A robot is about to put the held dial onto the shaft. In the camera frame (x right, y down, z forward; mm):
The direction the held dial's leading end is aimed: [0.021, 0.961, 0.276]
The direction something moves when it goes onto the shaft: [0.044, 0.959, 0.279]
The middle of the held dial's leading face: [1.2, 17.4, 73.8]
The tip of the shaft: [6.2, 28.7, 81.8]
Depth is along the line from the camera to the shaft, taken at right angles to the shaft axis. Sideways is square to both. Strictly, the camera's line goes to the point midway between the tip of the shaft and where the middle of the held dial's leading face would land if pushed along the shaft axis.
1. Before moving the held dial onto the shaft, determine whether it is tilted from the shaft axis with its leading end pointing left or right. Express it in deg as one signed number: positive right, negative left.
-1.3

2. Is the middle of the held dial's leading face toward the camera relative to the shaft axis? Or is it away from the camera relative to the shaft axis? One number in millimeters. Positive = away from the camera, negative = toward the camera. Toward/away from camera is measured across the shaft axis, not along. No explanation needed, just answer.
-5

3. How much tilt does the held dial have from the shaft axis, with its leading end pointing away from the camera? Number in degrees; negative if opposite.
-0.3

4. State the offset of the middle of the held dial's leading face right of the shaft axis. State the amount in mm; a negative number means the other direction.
-4
